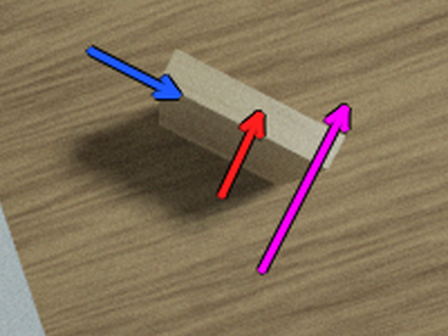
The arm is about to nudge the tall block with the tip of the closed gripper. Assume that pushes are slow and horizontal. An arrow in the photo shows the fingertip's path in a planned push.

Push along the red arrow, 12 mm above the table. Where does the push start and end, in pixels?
From (221, 195) to (259, 115)

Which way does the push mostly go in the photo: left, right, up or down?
up

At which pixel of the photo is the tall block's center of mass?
(236, 129)

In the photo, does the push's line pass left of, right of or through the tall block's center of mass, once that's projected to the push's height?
Right of it

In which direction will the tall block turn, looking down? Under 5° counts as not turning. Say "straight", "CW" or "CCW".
CCW
